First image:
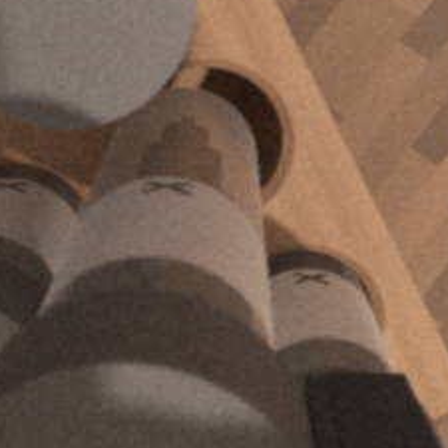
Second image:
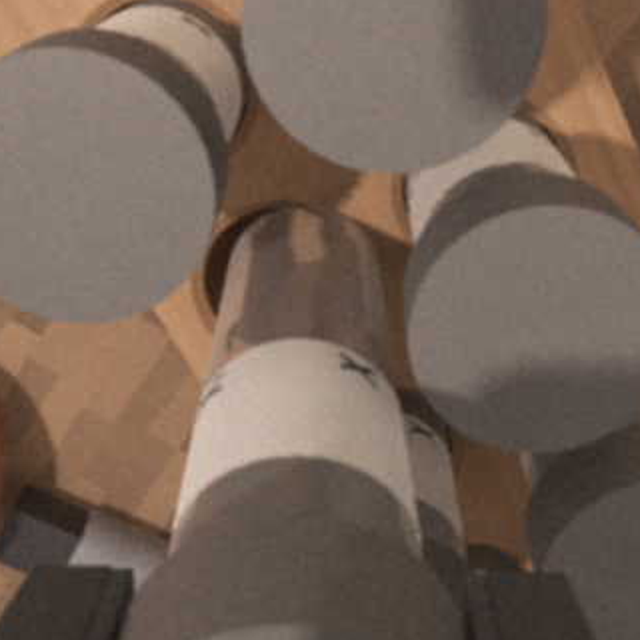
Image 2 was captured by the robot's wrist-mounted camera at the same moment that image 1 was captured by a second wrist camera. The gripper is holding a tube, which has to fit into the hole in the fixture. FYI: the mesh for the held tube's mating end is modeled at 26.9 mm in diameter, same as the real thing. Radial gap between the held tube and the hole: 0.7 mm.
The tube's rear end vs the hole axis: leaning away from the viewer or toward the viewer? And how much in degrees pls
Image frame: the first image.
toward, 1 degree
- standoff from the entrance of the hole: 0.06 cm
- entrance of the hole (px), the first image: [207, 144]
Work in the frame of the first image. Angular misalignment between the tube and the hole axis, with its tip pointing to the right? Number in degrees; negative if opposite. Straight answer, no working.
2
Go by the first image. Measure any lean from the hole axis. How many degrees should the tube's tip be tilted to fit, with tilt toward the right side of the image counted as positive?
-2°
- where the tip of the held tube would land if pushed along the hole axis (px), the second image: [304, 274]
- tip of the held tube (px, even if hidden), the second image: [304, 275]
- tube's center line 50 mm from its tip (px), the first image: [167, 260]
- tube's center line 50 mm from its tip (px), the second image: [300, 414]
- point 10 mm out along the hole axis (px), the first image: [208, 160]
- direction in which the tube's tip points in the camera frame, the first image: [0.04, -0.25, 0.97]
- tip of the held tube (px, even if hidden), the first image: [183, 156]
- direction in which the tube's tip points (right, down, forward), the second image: [-0.02, -0.41, 0.91]
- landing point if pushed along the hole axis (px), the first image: [183, 155]
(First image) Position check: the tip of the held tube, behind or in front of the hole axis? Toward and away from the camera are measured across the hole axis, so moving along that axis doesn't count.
behind
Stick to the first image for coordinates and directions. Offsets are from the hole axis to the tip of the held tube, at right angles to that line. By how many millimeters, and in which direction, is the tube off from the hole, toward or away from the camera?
2.2 mm away from the camera
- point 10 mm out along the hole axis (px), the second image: [276, 307]
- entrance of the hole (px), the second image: [279, 286]
